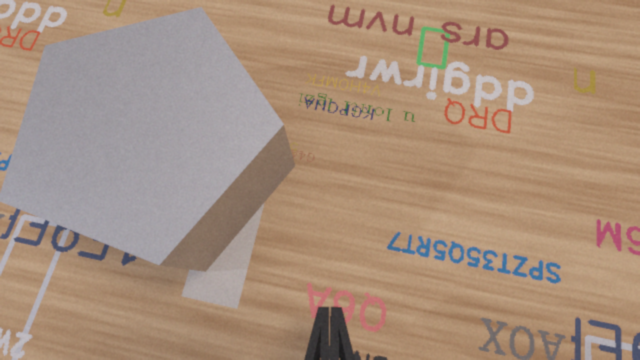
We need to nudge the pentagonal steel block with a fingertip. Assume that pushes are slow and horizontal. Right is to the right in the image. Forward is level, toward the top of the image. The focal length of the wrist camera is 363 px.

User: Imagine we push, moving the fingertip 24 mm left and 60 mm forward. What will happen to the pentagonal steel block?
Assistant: It slides, and turns counterclockwise by about 20° (seen from above).

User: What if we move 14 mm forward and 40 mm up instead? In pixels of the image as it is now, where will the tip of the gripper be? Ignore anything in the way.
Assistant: [329, 257]

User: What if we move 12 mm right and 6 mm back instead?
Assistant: [374, 342]
